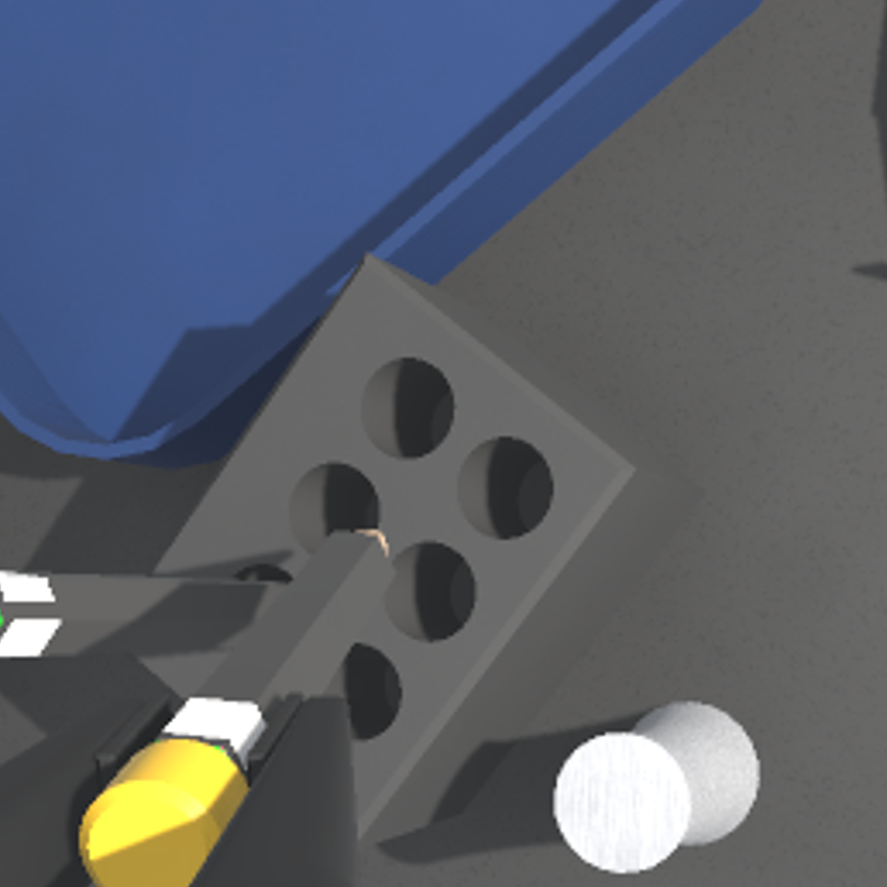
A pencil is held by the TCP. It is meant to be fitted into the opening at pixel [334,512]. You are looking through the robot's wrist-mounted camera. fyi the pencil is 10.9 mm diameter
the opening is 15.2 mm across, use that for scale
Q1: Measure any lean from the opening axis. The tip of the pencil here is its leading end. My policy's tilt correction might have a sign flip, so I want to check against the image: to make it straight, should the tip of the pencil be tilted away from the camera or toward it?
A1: The tip should be tilted toward the camera.
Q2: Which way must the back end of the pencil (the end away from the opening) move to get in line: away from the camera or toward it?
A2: Away from the camera
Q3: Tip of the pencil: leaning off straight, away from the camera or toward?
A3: Away
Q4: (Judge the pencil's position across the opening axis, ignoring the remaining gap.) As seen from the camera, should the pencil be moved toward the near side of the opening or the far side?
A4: far
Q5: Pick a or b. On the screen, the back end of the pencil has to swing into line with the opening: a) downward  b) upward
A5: b
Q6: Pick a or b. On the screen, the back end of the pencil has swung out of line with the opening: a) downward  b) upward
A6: a
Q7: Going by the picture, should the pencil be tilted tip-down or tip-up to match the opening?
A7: tip-down
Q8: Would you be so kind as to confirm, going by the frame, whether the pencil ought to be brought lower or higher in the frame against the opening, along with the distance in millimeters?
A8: Higher, 2.2 mm
